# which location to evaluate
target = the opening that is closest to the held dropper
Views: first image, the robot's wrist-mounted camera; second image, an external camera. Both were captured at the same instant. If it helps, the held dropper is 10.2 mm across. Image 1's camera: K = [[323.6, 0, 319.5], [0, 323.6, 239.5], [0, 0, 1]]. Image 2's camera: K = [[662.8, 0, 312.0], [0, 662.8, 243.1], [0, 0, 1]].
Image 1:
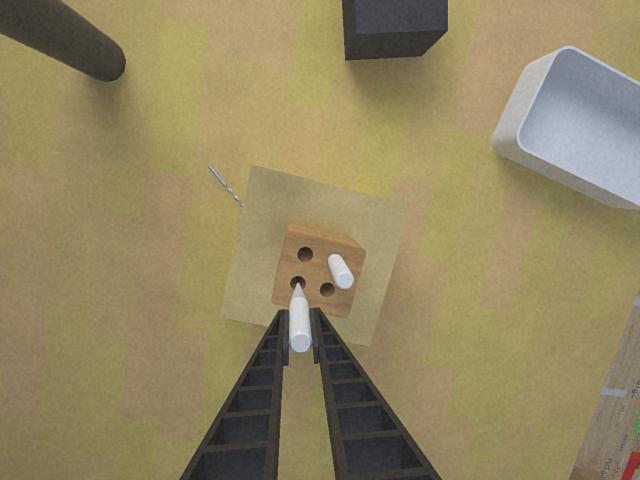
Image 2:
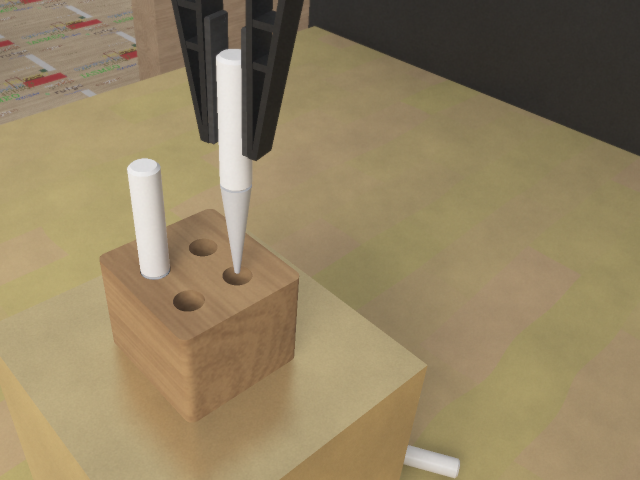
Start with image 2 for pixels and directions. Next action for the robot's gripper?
It's lined up and straight, so push it straight in.
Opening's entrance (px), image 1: (298, 283)
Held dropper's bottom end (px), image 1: (298, 284)
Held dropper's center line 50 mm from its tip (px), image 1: (299, 315)
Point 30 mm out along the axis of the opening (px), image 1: (298, 299)
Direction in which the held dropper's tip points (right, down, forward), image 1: [-0.08, -0.18, 0.98]
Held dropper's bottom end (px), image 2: (237, 271)
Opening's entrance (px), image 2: (237, 275)
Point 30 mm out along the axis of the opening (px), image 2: (236, 205)
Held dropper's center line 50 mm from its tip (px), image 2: (235, 147)
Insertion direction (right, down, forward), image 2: [-0.06, 0.79, 0.61]
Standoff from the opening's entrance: 2 mm
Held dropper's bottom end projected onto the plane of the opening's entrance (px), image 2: (237, 275)
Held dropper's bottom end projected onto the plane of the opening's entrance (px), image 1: (298, 283)
